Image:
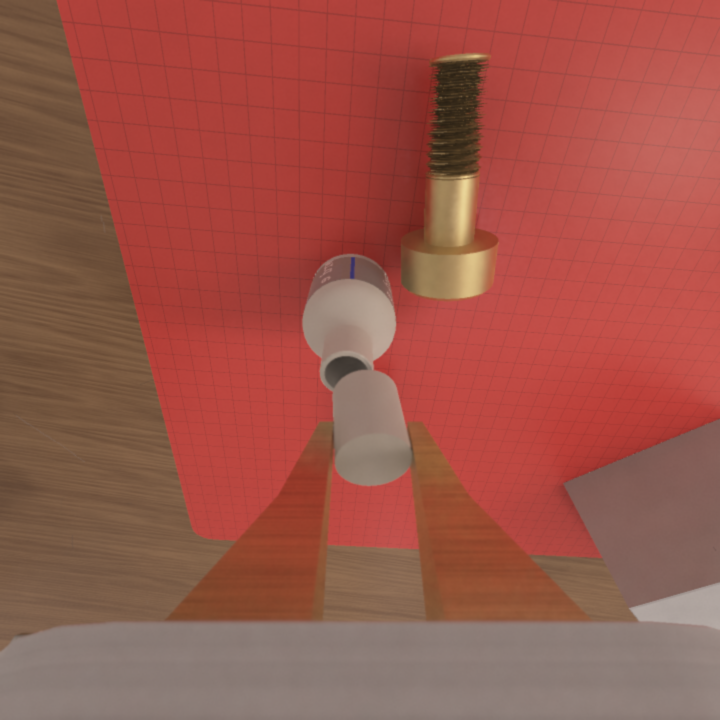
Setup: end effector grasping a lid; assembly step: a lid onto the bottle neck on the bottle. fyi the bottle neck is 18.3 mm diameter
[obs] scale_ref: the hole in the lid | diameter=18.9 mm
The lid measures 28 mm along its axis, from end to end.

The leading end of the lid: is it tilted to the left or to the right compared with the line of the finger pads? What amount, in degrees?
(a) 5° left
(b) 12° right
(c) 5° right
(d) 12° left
a

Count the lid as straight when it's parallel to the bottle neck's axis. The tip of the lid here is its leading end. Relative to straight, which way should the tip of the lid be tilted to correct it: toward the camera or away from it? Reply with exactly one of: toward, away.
away

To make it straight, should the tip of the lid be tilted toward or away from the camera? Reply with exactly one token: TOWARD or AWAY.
AWAY

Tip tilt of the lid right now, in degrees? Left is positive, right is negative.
+5°

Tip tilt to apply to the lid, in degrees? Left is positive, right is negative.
-5°

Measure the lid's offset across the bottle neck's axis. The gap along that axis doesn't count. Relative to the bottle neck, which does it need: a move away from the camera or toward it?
toward

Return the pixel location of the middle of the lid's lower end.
[364, 395]

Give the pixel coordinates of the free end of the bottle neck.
[346, 374]

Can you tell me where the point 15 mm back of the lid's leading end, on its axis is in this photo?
[369, 427]

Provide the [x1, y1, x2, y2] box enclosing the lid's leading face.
[332, 369, 396, 418]

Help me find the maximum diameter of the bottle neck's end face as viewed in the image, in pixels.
54

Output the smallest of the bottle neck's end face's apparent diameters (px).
44

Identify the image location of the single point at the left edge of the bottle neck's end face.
[319, 373]

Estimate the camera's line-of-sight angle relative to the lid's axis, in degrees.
41

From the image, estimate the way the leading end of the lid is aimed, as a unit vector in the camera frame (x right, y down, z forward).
[-0.08, -0.58, 0.81]

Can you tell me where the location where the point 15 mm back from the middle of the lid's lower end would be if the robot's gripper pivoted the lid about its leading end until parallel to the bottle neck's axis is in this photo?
[365, 426]

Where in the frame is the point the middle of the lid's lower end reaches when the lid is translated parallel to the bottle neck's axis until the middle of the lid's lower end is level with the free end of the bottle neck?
[364, 386]
